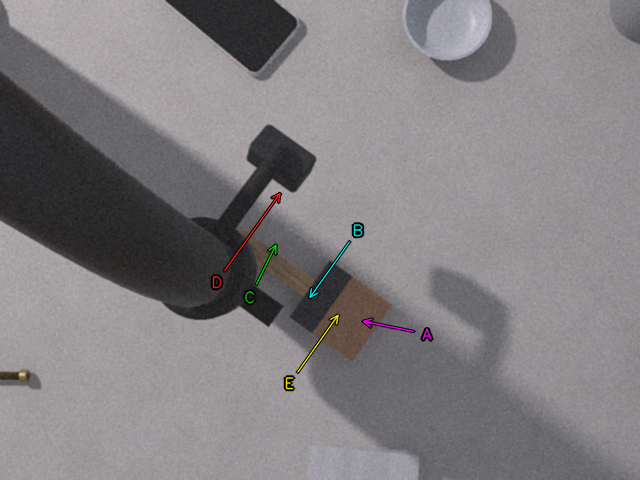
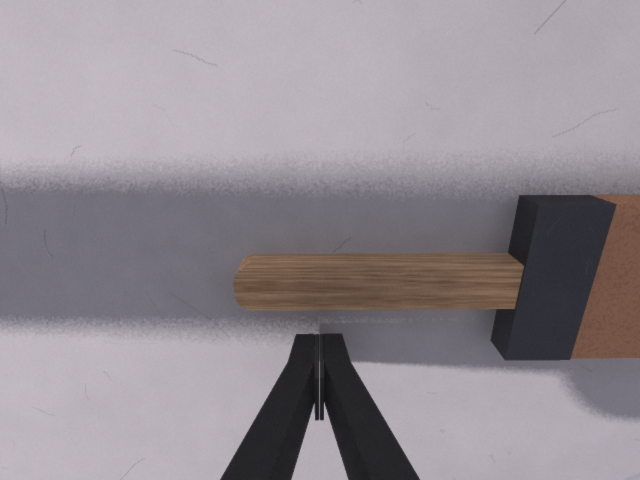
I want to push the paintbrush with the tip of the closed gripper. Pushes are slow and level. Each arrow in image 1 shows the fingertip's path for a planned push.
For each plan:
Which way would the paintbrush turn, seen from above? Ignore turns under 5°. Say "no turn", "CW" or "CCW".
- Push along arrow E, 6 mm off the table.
CCW
